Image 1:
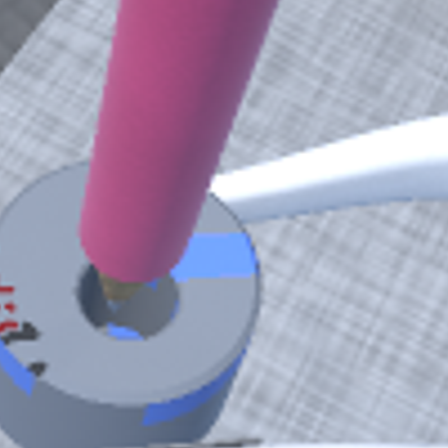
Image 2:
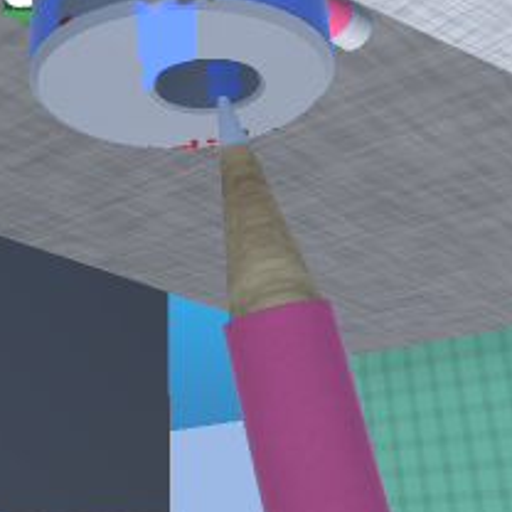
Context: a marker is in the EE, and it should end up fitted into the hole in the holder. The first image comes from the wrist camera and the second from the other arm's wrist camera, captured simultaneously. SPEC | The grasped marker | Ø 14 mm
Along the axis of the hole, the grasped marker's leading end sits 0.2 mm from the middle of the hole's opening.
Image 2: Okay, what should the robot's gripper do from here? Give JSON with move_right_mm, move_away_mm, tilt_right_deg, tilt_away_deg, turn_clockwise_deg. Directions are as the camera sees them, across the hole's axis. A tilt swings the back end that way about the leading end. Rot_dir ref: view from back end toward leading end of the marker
{"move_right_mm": -2.0, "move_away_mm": -2.7, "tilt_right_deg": -10, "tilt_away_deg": -3, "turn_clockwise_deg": 0}
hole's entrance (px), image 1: (129, 292)
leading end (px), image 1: (113, 305)
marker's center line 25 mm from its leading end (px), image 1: (130, 245)
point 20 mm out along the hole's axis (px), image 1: (146, 220)
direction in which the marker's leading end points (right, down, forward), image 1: [-0.18, 0.38, 0.91]
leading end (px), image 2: (222, 97)
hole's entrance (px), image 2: (207, 88)
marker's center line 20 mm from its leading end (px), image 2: (256, 235)
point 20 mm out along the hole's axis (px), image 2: (214, 228)
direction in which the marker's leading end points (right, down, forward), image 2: [-0.20, -0.90, 0.40]
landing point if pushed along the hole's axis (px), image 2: (222, 96)
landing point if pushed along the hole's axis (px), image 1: (113, 306)
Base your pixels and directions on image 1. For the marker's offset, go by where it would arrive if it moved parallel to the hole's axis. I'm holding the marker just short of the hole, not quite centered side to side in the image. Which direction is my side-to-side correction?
Rightward.
